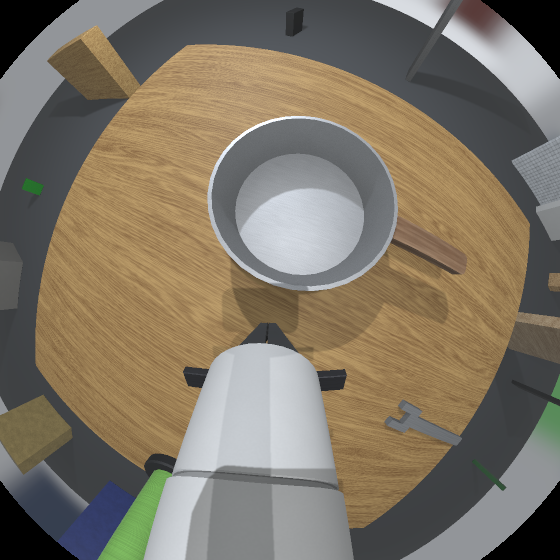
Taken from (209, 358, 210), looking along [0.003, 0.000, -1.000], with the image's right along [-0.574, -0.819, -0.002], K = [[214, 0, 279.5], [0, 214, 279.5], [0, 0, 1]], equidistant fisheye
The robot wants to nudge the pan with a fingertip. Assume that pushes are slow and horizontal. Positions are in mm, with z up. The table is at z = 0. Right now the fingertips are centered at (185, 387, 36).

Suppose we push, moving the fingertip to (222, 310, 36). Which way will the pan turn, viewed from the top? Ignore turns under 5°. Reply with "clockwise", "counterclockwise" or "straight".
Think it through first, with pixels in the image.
The push goes from (268, 325) to (318, 234).
In the image, it goes mostly up.
The center of mass is at (308, 205). Projected to the push's height, it's at (311, 198).
The push's line passes right of the center of mass.
Pushing up, right of the center of mass, turns it counterclockwise.
Answer: counterclockwise
